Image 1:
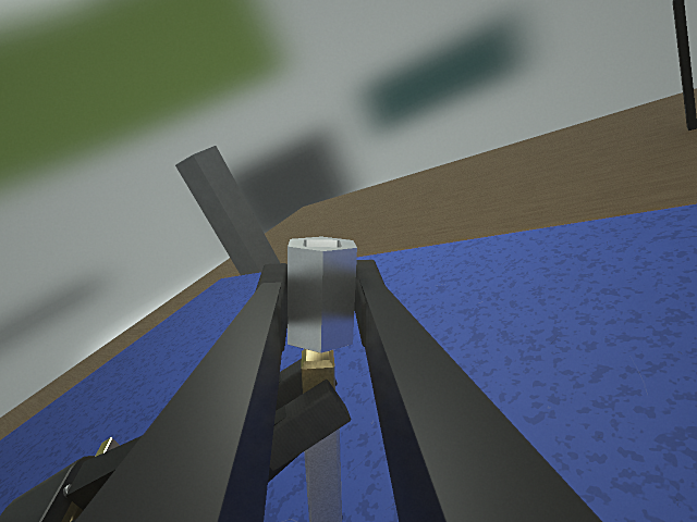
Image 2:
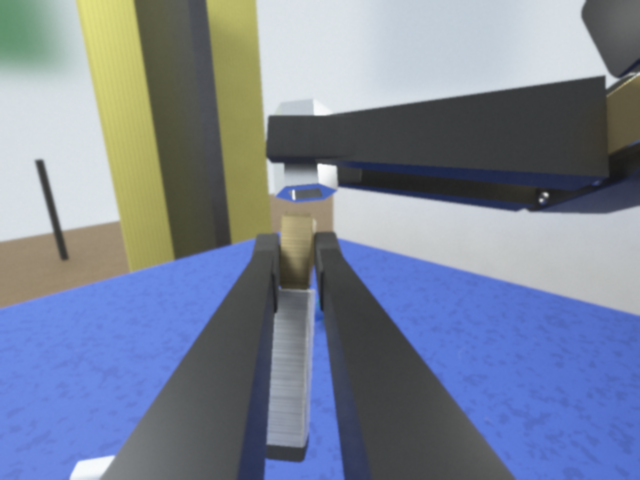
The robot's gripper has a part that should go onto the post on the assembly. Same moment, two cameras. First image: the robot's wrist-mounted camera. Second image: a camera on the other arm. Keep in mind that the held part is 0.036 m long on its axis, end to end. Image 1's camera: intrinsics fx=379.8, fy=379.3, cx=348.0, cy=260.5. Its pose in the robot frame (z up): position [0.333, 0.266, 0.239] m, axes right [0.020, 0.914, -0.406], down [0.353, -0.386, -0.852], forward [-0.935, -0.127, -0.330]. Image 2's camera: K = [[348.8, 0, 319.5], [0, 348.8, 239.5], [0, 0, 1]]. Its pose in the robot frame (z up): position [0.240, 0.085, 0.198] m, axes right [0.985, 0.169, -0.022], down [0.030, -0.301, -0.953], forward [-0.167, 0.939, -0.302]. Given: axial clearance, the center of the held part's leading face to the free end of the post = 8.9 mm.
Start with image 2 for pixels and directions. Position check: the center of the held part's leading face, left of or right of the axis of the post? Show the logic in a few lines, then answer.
Leading end at (306, 194), post at (299, 214)
Gap along the axis ≈ 8.9 mm
Pushed straight on, it lands at (305, 215)
Its miss has a component of 5.7 px right
Scale that way ≈ 2.41 px/mm
Offset = 5.7 / 2.41 = 2.4 mm
Answer: right
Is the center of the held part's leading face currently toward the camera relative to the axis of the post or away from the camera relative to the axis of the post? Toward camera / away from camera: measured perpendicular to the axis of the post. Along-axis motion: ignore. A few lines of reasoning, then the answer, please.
Image 2: leading end at (306, 194), post at (299, 214)
Image 1: leading end at (320, 336), post at (317, 353)
Let g be the gap along the axis, d the offset away from image 2's camera, and s the offset to the right in image 2
s ≈ 2.3 mm
In image 2 it looks 8.6 mm out along the axis: 0.99 g - 0.16 d = 8.6
In image 1 it looks 1.3 mm across the axis (right is positive): 0.99 d + 0.14 s = 1.3
Solving: g = 8.8 mm, d = 1.0 mm
Answer: away
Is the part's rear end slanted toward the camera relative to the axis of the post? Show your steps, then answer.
Leading end at (306, 194)
30 mm back along its center line: (302, 127)
If it were straight, that would be at (309, 125)
The difference has a component of 2.3 px away from the camera
At about 0.96 px/mm, that's 2.3 / 0.96 = 2.4 mm
Its rear end leans asin(2.4 / 30) = 5° that way, so its leading end points toward the camera
Answer: no
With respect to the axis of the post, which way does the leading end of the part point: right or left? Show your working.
Leading end at (306, 194)
30 mm back along its center line: (302, 127)
If it were straight, that would be at (309, 125)
The difference has a component of 7.5 px left
At about 2.33 px/mm, that's 7.5 / 2.33 = 3.2 mm
Its rear end leans asin(3.2 / 30) = 6° that way, so its leading end points right
Answer: right
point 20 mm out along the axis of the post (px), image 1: (315, 308)
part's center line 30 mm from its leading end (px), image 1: (321, 259)
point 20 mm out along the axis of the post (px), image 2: (301, 167)
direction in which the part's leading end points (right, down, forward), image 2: [0.07, 0.98, -0.16]
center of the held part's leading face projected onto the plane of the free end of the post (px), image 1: (321, 356)
